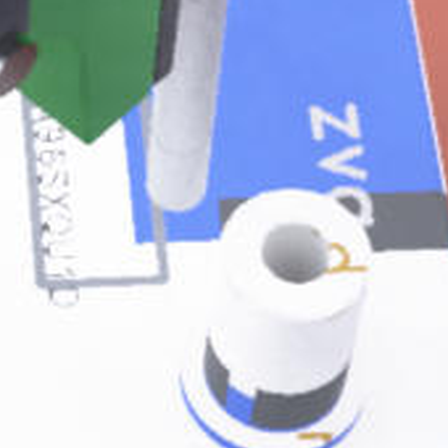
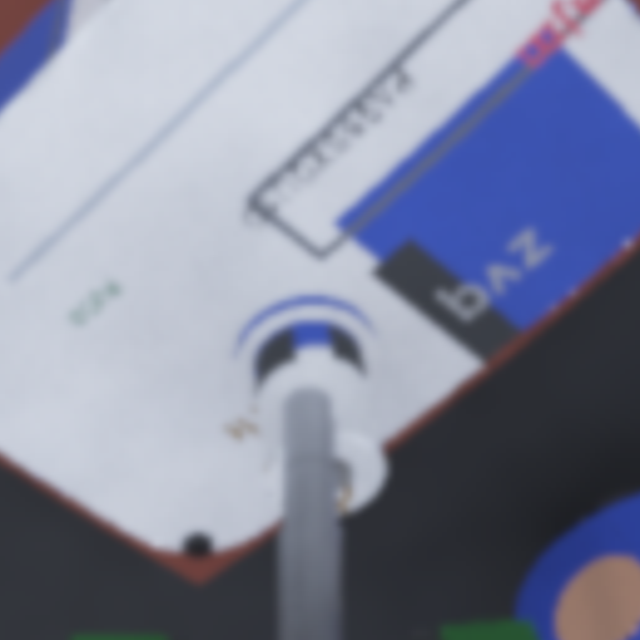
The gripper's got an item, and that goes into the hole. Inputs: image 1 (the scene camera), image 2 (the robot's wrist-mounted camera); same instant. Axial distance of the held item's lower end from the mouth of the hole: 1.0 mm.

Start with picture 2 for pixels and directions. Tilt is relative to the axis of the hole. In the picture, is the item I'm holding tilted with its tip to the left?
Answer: No

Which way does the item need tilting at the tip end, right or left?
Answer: Left

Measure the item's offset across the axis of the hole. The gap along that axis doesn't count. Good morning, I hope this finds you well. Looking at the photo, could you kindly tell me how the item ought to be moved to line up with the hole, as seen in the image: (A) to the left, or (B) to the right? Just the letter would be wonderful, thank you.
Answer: B

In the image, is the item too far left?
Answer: Yes

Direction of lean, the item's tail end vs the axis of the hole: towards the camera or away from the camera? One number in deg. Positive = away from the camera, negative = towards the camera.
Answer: 1.1

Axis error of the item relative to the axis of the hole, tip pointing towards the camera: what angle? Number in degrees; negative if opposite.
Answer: 1.1

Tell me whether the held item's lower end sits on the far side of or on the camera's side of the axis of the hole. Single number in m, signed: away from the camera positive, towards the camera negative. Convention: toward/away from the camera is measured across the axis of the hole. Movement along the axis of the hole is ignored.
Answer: -0.0118

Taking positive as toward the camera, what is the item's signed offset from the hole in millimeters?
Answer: +11.8 mm
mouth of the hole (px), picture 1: [296, 252]
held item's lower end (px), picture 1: [176, 185]
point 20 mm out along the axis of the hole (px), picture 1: [321, 123]
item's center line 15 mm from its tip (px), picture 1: [185, 98]
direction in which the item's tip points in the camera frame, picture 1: [0.01, 0.59, 0.81]
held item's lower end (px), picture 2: [307, 405]
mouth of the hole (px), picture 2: [324, 478]
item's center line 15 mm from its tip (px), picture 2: [309, 513]
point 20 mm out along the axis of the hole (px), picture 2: [342, 619]
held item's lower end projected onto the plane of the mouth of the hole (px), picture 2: [306, 399]
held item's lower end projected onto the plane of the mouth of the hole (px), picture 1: [175, 191]

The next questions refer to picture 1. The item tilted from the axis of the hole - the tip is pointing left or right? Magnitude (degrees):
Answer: 0.6° right

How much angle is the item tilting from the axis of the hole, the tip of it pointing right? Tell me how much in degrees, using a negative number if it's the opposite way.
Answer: 0.6
